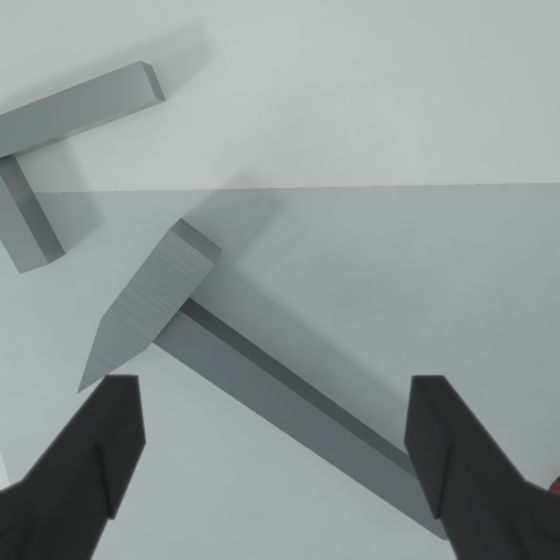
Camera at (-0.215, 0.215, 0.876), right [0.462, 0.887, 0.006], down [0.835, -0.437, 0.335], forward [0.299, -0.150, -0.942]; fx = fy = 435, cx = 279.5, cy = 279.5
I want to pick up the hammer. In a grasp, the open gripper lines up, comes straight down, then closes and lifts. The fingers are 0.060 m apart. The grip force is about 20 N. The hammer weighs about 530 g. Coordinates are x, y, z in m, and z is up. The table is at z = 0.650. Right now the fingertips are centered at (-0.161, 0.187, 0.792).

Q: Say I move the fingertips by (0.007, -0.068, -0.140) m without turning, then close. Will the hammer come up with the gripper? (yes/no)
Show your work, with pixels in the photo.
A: Open fingertips: (120, 312) and (227, 312)
Their height above the table: 0.003 m
Way in: a finger hits the hammer at (105, 347).
Answer: no

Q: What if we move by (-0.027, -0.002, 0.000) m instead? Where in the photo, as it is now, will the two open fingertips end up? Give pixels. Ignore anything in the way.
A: (63, 315) and (350, 316)

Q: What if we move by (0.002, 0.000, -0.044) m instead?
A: (185, 329) and (370, 329)

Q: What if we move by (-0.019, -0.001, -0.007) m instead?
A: (101, 327) and (363, 328)

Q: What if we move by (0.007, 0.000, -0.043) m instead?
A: (194, 344) and (378, 344)
